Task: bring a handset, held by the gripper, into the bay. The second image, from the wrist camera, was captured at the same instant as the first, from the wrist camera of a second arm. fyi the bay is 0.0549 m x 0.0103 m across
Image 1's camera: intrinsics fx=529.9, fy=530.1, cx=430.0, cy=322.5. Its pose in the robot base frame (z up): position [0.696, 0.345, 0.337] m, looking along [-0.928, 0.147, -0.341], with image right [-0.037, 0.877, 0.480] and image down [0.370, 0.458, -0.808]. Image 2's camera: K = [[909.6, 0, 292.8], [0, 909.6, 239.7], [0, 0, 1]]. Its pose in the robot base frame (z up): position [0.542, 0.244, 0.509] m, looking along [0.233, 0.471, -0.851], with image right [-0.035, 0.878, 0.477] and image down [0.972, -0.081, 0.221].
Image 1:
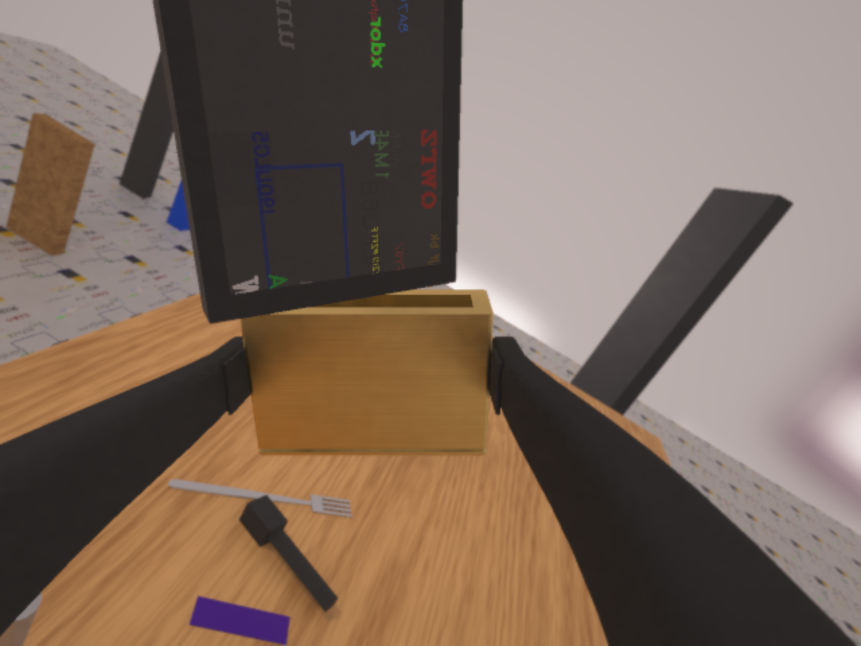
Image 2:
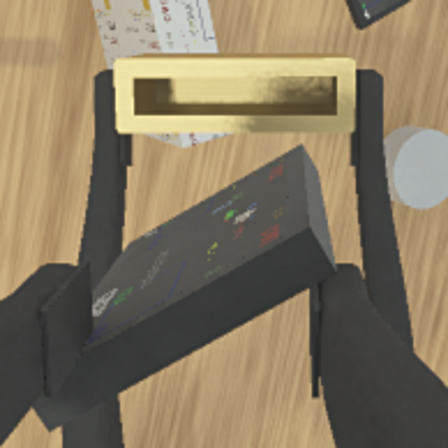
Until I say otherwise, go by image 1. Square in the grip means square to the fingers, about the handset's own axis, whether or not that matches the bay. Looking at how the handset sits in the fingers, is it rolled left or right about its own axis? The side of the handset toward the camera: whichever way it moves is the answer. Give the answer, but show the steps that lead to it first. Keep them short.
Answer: Across its tip, its midline runs from (206, 317) to (446, 277)
Square in the fingers, that would run from (214, 294) to (465, 295)
So it's rolled about 30° right
Answer: right
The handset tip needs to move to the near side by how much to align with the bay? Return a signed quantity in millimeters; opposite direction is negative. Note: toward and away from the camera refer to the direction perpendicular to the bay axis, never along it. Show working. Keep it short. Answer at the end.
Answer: Tip at (339, 295), bay at (369, 300)
Gap along the axis ≈ 11.1 mm
Pushed straight in, it lands at (342, 343)
Its miss has a component of 40.7 px to the near side
Scale that way ≈ 1.48 px/mm
Offset = 40.7 / 1.48 = 27.5 mm
Answer: -27.5
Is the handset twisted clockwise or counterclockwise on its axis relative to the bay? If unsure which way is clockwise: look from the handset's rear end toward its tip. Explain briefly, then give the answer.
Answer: Across its tip, its midline runs from (206, 317) to (446, 277)
Matched to the bay, that would run from (214, 294) to (465, 295)
So it's rolled about 30° counterclockwise
Answer: counterclockwise
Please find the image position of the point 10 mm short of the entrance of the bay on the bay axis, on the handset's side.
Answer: (368, 264)
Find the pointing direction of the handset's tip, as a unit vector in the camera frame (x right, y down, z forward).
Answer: [-0.01, 0.93, 0.37]
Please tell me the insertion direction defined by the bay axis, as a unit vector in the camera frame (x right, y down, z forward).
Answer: [0.00, 0.93, 0.37]
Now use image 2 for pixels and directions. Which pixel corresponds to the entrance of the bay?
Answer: (235, 96)
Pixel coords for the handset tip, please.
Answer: (223, 207)
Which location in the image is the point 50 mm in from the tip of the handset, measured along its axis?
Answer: (205, 253)
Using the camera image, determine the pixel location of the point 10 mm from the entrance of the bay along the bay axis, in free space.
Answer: (232, 99)
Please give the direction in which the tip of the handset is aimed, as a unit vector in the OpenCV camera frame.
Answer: [0.00, -0.23, 0.97]
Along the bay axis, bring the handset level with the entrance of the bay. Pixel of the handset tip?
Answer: (226, 199)
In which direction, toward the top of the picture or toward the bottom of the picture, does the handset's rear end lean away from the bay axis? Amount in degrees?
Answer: 0 deg
